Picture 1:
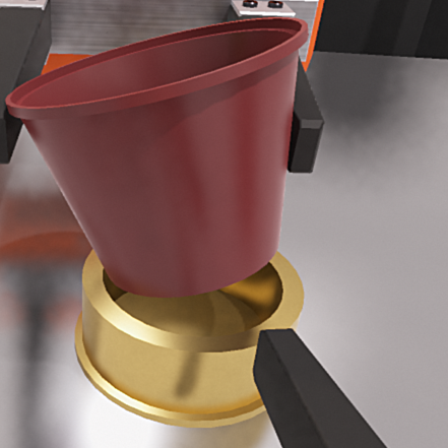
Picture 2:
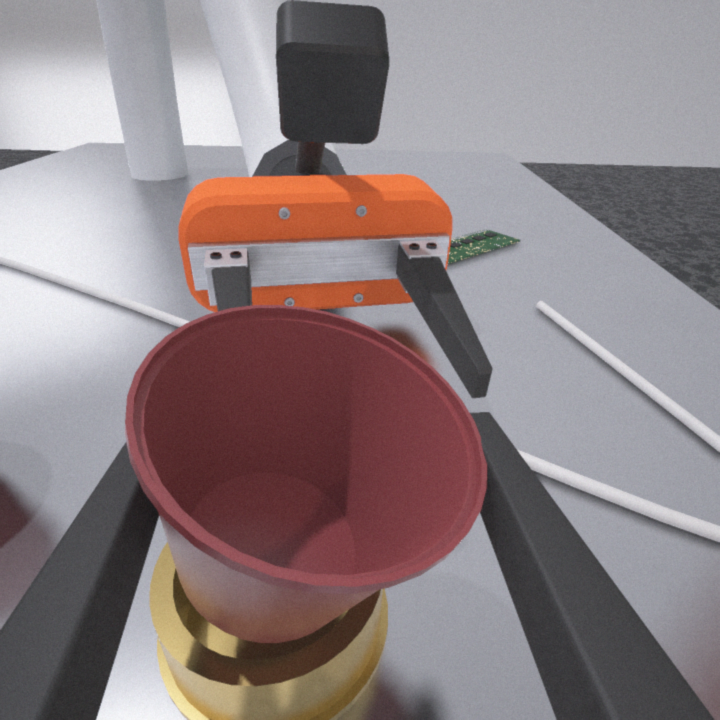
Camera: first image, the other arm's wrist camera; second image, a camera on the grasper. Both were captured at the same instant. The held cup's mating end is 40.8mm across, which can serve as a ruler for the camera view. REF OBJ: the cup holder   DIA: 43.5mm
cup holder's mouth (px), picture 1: (191, 276)
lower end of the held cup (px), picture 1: (190, 250)
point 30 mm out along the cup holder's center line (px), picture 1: (206, 163)
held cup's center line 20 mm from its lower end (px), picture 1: (174, 171)
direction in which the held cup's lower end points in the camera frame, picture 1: [0.24, 0.86, 0.45]
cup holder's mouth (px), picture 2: (270, 562)
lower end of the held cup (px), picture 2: (272, 545)
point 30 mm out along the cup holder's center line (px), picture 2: (258, 469)
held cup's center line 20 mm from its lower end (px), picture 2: (291, 493)
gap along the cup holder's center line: 7.0 mm
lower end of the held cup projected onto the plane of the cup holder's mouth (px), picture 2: (274, 565)
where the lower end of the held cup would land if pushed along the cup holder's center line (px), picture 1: (187, 274)
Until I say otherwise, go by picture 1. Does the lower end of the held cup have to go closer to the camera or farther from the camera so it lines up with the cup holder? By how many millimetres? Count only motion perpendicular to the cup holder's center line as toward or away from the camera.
0.5 mm closer
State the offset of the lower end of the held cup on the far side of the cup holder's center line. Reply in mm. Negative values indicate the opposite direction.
+0.5
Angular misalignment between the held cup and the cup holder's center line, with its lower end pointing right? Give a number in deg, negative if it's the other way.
+17
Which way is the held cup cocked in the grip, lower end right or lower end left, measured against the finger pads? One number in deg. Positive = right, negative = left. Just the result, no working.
+16
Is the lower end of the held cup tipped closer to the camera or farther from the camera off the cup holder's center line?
closer
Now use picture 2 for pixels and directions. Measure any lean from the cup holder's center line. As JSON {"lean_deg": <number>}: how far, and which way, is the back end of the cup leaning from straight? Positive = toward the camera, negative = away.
{"lean_deg": 11}
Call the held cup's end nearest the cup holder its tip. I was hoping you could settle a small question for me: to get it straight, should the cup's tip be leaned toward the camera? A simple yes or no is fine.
Yes
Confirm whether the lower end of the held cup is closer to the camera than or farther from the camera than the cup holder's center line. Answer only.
closer
